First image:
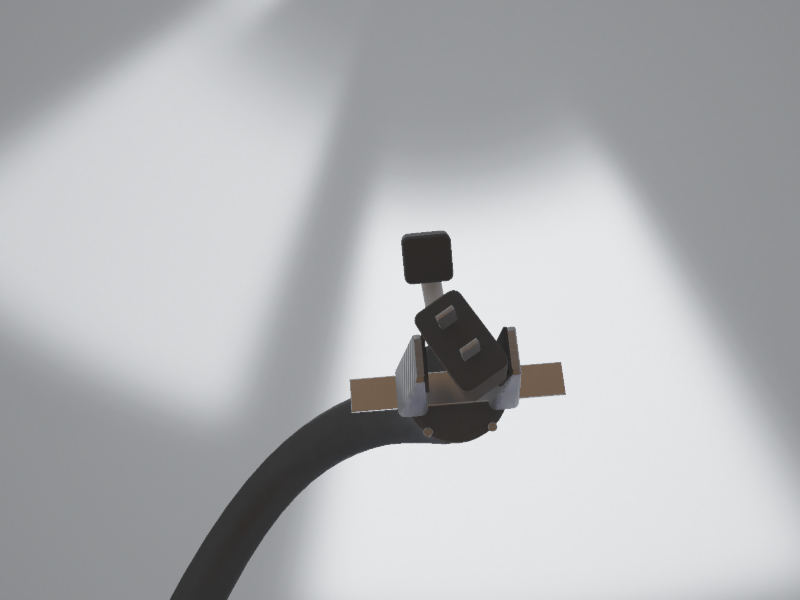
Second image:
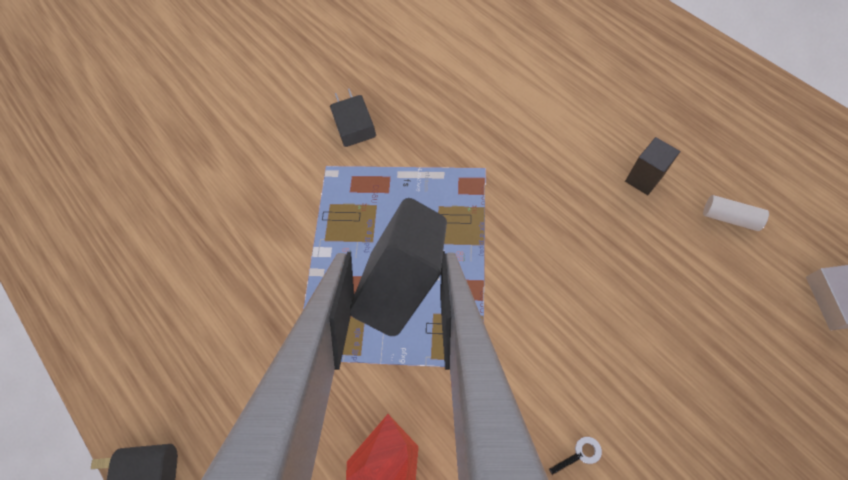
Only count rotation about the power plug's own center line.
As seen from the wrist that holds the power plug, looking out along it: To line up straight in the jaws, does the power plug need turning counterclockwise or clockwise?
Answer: counterclockwise

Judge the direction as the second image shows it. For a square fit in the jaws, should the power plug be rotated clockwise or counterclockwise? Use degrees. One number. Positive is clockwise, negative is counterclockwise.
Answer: -29.8
